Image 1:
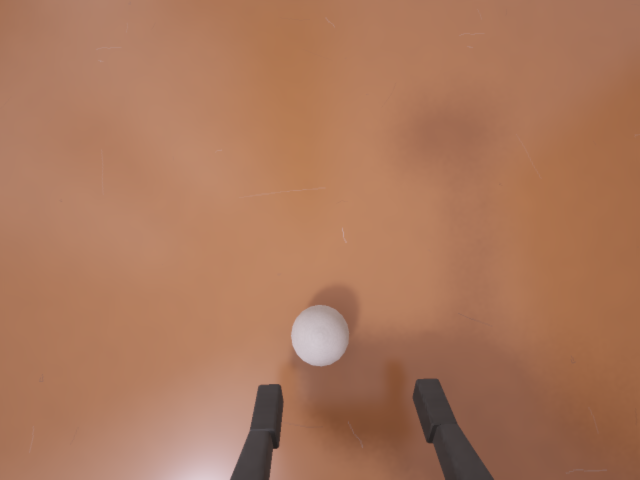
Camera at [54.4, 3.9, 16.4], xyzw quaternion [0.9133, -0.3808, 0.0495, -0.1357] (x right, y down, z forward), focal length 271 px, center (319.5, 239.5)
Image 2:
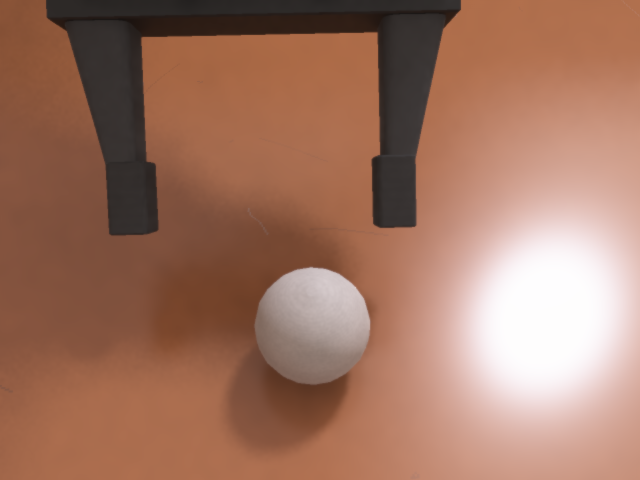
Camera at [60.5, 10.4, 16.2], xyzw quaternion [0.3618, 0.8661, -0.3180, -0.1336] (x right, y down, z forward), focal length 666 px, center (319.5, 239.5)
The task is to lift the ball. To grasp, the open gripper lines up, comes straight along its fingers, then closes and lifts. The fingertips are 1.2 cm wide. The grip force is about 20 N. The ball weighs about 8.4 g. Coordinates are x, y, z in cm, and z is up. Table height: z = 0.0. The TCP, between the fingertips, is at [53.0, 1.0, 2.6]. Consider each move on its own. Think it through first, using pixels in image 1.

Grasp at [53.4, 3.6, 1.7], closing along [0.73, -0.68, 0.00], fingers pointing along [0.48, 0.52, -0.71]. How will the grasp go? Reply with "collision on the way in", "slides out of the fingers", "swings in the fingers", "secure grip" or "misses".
Open fingertips: [254, 342] and [371, 338]
Their height above the table: 1.7 cm
Way in: clear.
The fingers overlap it by 1.2 cm from their tips.
Width at the pads: 2.8 cm
Once gripped, the pads press on it about 15° from head-on.
Weight: about 8.4 g
Center of mass: [320, 334]
The pads can hold that.
Answer: secure grip

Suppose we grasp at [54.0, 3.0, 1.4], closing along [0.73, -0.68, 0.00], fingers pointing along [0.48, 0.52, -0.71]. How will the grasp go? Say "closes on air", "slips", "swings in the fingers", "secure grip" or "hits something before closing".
Open fingertips: [272, 341] and [387, 336]
Their height above the table: 1.4 cm
Way in: clear.
The fingers overlap it by 1.4 cm from their tips.
Width at the pads: 2.9 cm
Once gripped, the pads press on it about 15° from head-on.
Weight: about 8.4 g
Center of mass: [320, 334]
The pads can hold that.
Answer: secure grip

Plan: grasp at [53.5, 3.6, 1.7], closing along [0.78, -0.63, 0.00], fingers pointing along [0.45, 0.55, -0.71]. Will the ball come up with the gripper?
Open fingertips: [256, 345] and [373, 332]
Their height above the table: 1.7 cm
Way in: clear.
The fingers overlap it by 1.2 cm from their tips.
Width at the pads: 2.8 cm
Once gripped, the pads press on it about 15° from head-on.
Weight: about 8.4 g
Center of mass: [320, 334]
The pads can hold that.
Answer: Yes

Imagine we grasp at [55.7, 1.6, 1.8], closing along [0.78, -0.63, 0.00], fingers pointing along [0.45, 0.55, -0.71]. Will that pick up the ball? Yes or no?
Open fingertips: [315, 342] and [432, 328]
Their height above the table: 1.8 cm
Way in: a finger hits the ball at [314, 355].
Answer: No

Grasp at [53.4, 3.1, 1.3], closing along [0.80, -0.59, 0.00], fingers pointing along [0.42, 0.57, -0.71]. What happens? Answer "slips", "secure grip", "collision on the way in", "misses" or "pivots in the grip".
Open fingertips: [263, 355] and [377, 337]
Their height above the table: 1.3 cm
Way in: clear.
The fingers overlap it by 1.2 cm from their tips.
Width at the pads: 2.8 cm
Once gripped, the pads press on it about 20° from head-on.
Weight: about 8.4 g
Center of mass: [320, 334]
The pads can hold that.
Answer: secure grip

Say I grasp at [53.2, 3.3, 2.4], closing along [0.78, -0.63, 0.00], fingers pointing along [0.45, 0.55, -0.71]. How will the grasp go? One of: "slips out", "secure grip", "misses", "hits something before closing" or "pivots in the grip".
Open fingertips: [251, 356] and [375, 342]
Their height above the table: 2.4 cm
Way in: clear.
The fingers overlap it by 0.4 cm from their tips.
They meet a corner or a slope.
That's too steep for friction to hold.
Answer: slips out

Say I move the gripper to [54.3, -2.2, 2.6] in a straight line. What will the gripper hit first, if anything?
Path of the gripper's tip: [348, 391] to [419, 423]
Height above the table: 2.6 cm to 2.6 cm
Nothing is in the way.
Answer: Nothing

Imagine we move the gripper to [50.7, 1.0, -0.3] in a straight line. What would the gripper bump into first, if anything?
Path of the gripper's tip: [348, 391] to [313, 412]
Height above the table: 2.6 cm to -0.3 cm
After 2.8 cm, a finger hits the table at [248, 418].
Answer: The table
